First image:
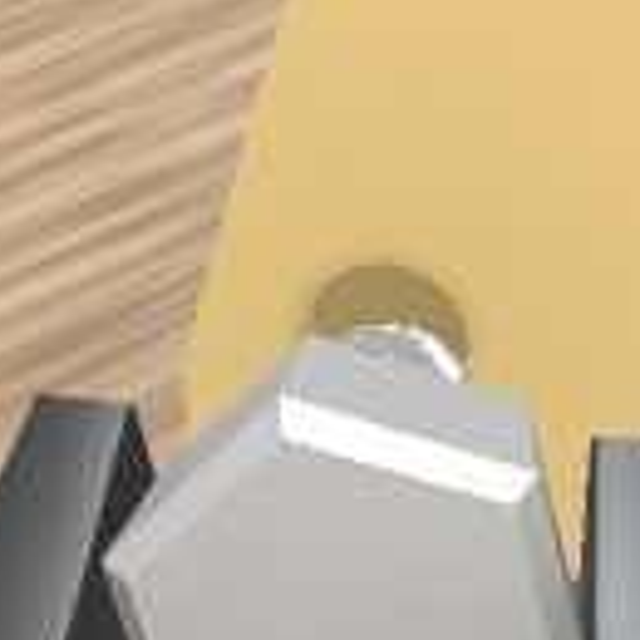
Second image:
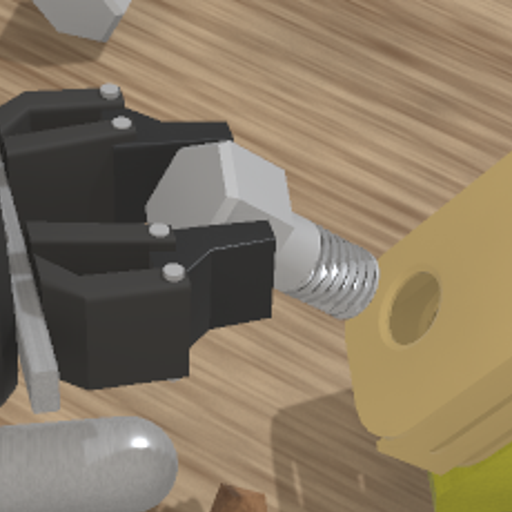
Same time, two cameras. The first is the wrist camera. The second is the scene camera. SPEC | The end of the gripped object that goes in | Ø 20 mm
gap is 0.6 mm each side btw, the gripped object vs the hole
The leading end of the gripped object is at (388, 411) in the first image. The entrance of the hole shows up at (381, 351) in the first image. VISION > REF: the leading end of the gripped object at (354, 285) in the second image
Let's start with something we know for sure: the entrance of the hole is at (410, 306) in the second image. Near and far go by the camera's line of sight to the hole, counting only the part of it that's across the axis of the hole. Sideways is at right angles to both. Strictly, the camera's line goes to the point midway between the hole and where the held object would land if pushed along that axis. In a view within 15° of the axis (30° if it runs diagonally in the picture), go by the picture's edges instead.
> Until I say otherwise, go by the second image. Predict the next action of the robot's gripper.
Tilt the gripped object's back end 4 degrees away from the camera, pivoting on its tip. Move the gripped object 1.3 mm up in the image and 3.0 mm away from the camera. Then slide it straight in.
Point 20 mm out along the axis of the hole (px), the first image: (361, 404)
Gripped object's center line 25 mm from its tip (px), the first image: (374, 489)
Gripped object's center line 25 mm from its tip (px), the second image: (285, 251)
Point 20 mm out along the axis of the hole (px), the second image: (356, 281)
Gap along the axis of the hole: 22.1 mm
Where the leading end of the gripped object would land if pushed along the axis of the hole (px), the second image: (414, 313)
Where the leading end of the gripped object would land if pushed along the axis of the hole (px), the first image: (407, 352)
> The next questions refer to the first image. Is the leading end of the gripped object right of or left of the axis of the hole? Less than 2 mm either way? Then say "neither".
Right
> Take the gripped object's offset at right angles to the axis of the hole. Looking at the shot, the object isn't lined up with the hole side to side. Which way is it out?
Right
